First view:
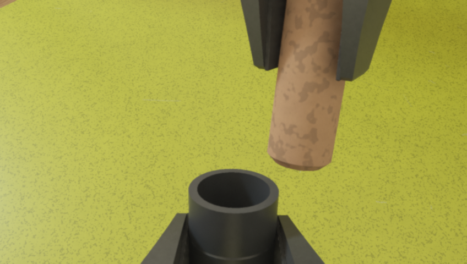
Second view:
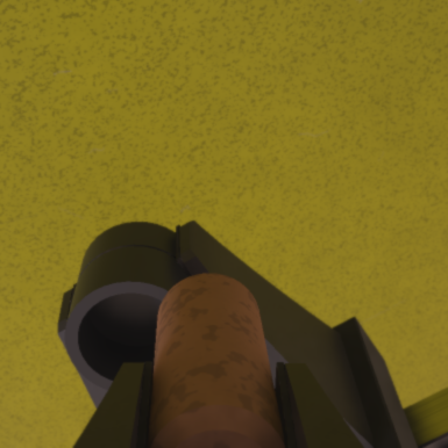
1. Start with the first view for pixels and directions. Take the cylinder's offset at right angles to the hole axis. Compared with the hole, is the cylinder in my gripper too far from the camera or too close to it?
It's too far from the camera.

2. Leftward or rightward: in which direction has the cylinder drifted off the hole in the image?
Rightward

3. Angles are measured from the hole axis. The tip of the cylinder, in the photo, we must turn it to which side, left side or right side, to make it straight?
right

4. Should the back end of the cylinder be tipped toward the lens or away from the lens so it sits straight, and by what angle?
Toward the lens, 6°

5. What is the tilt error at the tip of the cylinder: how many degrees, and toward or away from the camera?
6° toward the camera
